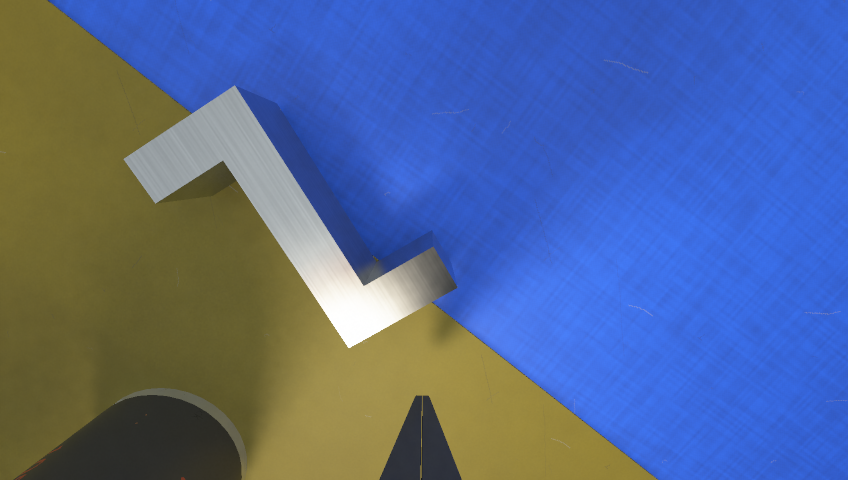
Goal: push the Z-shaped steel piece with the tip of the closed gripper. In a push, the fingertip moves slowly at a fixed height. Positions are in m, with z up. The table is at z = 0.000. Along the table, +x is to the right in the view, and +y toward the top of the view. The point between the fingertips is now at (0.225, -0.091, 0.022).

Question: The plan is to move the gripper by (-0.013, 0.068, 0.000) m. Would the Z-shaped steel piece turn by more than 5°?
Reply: Yes

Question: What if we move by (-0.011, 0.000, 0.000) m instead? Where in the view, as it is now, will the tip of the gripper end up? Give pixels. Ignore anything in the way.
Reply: (390, 399)

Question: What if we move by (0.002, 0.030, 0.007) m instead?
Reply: (428, 330)
